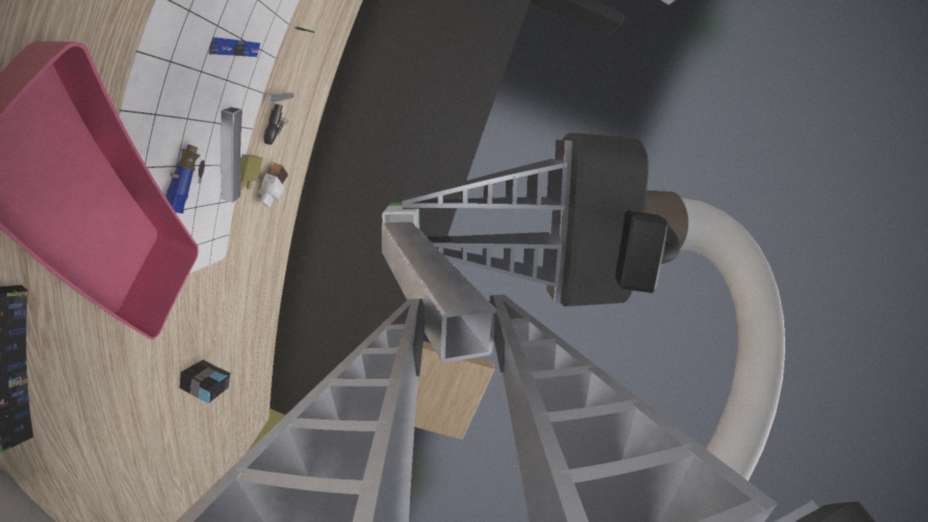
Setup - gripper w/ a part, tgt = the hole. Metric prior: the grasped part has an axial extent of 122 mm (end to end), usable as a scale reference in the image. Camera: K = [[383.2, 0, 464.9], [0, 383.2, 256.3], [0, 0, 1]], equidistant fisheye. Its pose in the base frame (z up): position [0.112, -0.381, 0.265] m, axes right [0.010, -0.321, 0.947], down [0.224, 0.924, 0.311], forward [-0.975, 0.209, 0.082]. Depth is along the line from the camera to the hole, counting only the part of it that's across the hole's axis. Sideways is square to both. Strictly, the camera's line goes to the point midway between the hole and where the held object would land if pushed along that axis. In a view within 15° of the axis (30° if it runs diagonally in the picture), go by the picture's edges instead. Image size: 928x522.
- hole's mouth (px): [399, 228]
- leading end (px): [397, 237]
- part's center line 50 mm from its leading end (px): [416, 264]
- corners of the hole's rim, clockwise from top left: [384, 214], [413, 213], [414, 242], [386, 242]
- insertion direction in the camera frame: [-0.04, -0.32, 0.95]
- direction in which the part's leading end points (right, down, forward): [-0.36, -0.33, 0.87]

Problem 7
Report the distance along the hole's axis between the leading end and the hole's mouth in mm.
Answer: Hard to tell at this size: about 22 to 50 mm. A closer look would settle it.
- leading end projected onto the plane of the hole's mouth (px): [402, 227]
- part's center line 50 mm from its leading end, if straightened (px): [385, 264]

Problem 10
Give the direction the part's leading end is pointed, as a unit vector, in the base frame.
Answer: [-0.93, 0.00, -0.37]

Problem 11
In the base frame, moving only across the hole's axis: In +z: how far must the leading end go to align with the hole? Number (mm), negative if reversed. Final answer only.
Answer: -1.4

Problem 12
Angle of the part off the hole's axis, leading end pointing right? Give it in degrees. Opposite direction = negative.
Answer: -17

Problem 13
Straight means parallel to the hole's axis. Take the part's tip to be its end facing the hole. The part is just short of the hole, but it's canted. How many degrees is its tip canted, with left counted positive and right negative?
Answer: +17°

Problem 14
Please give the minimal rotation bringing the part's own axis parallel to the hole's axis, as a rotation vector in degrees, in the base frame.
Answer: [-2, 18, 4]

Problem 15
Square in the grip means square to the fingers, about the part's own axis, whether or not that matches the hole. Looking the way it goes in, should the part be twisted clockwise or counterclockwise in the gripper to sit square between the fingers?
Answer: It should be twisted counterclockwise in the gripper.

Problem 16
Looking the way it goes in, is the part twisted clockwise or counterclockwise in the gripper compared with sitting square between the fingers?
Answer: It's twisted clockwise in the gripper.

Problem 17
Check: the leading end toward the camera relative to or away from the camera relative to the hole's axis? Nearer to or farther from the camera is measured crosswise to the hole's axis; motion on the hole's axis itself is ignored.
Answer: toward

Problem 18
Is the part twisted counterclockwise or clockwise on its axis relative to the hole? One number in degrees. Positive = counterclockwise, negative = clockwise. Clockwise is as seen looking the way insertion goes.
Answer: -3

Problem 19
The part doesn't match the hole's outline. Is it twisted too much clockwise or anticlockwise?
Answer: clockwise

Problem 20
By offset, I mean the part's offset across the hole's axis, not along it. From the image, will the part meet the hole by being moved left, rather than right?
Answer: Yes

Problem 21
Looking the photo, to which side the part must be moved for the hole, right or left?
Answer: Left
